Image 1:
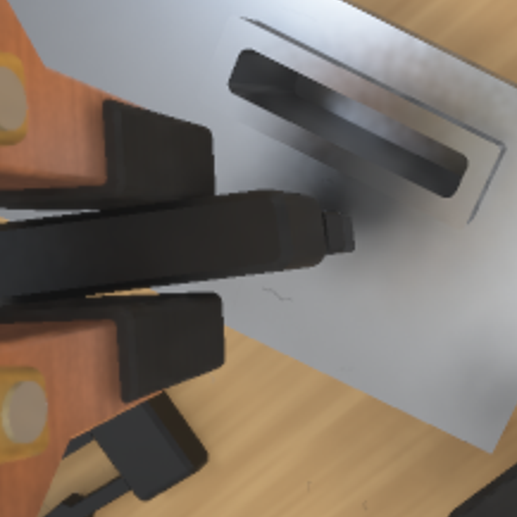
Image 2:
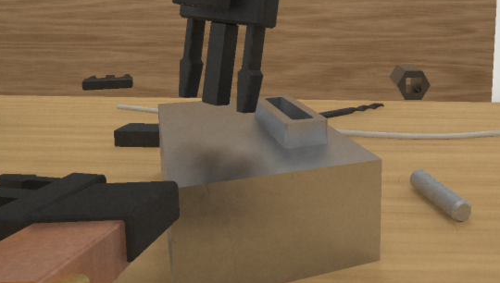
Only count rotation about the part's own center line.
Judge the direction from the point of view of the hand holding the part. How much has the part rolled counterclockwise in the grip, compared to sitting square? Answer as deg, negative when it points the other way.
5
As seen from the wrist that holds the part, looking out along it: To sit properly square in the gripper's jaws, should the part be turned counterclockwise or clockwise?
clockwise
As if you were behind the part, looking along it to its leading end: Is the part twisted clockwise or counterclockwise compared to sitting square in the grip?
counterclockwise
